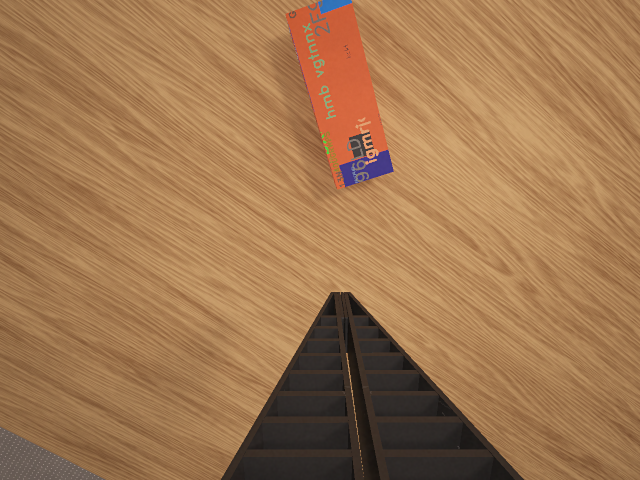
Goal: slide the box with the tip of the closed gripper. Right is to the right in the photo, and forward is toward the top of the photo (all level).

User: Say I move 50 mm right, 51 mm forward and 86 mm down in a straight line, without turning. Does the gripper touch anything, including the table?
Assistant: No
